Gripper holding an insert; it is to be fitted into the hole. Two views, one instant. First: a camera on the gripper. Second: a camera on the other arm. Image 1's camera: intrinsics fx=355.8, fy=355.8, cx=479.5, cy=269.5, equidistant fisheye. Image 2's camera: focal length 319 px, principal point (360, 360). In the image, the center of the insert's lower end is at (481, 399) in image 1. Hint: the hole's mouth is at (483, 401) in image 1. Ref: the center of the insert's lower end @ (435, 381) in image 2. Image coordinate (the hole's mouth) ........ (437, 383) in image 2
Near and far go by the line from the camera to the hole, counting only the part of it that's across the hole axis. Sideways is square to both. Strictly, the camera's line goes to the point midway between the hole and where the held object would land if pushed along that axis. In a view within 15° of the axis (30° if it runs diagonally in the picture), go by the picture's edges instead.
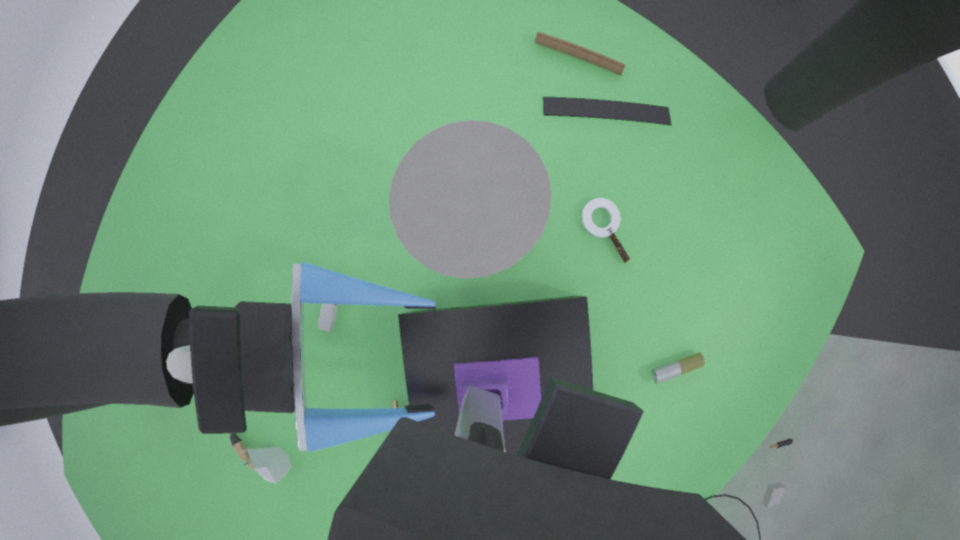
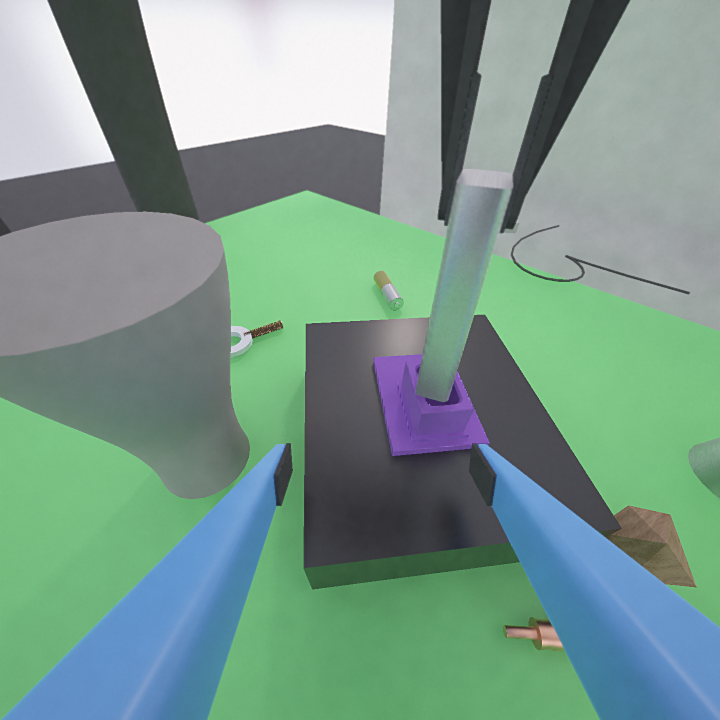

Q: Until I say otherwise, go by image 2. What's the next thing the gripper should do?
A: Swing the insert's tail end 4 deg toward the camera, pivoting on its tip. Roll it 26 deg counterclockwise, as seen from its tail end. Move the insert 1.4 mm right and 2.2 mm away from the camera. Then push it straight in.
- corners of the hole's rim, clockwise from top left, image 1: (465, 391), (500, 389), (502, 410), (467, 412)
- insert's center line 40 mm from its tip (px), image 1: (479, 420)
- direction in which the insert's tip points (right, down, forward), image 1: [0.02, 0.05, 1.00]
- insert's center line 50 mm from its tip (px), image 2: (459, 282)
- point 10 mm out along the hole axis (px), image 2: (442, 368)
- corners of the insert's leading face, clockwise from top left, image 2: (423, 361), (454, 368), (447, 403), (414, 394)
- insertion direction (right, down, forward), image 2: [-0.02, 0.71, 0.71]
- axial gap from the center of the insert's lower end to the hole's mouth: 3.1 mm
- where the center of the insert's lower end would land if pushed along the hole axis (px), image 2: (433, 385)
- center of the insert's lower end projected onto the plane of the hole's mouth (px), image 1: (481, 398)

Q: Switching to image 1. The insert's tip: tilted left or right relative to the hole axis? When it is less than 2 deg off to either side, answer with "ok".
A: left

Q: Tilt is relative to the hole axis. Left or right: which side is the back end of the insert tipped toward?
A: Right

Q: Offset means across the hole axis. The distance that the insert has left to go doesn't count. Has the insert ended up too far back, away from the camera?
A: No
